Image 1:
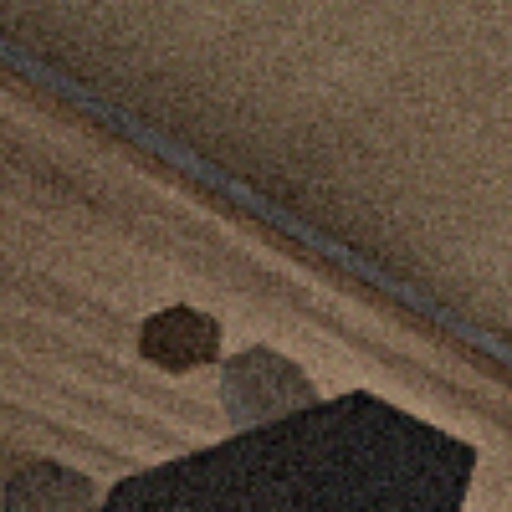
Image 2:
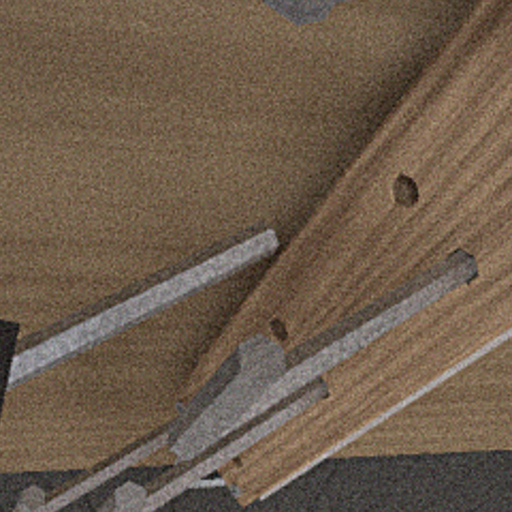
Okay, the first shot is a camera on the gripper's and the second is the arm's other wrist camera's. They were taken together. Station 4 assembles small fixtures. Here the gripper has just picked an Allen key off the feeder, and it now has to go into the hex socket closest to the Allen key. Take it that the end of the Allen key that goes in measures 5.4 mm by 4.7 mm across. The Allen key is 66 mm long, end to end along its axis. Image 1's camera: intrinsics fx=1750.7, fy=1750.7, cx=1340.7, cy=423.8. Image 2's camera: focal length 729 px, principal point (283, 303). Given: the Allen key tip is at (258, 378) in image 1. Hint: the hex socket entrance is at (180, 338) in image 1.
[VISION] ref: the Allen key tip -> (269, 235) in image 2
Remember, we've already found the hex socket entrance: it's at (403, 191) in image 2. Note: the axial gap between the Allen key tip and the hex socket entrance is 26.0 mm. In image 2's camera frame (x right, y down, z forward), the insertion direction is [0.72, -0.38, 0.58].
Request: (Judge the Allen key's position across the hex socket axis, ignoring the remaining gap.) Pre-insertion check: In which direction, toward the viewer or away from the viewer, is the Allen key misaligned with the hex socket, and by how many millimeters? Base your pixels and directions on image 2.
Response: Away from the viewer, 5 mm
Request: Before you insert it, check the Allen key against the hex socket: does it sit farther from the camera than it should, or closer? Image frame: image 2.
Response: Farther
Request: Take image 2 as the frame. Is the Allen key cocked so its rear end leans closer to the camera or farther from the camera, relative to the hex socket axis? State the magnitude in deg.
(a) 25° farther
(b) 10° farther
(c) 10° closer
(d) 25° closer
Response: b
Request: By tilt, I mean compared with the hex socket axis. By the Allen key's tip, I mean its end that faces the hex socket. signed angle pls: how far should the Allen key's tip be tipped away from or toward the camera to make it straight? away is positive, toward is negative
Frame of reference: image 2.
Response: +10°
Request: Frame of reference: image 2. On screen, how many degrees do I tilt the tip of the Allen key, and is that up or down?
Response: 2°, down
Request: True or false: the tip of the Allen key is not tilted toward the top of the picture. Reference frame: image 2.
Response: False
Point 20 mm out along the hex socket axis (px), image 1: (250, 423)
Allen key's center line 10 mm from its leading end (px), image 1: (277, 411)
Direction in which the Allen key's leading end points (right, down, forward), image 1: [-0.60, -0.24, 0.76]
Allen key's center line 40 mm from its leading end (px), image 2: (26, 358)
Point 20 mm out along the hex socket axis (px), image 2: (323, 229)
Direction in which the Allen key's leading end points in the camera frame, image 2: [0.79, -0.44, 0.43]
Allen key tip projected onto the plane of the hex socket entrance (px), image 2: (377, 187)
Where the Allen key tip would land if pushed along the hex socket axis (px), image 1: (164, 272)
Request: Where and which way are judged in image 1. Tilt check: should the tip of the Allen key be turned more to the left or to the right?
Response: left
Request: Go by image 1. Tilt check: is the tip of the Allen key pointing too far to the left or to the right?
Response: right
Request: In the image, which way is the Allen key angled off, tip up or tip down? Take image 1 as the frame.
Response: Tip down
